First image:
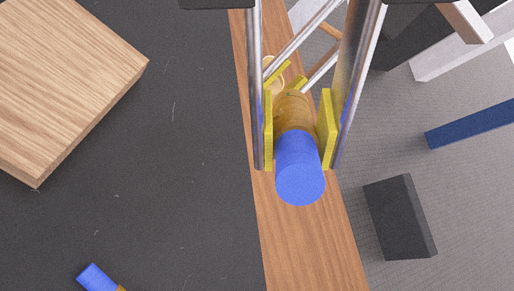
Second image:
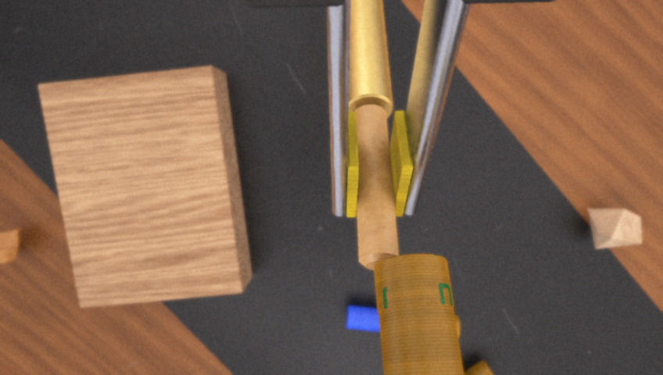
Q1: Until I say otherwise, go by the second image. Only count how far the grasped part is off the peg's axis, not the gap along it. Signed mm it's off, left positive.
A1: -6.8 mm
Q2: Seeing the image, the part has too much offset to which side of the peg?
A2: The right
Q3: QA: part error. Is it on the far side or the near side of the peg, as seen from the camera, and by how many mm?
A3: Near side, 2.5 mm
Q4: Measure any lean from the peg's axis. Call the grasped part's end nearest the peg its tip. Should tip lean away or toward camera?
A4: away
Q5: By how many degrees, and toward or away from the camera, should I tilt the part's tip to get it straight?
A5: 5 degrees, away from the camera.
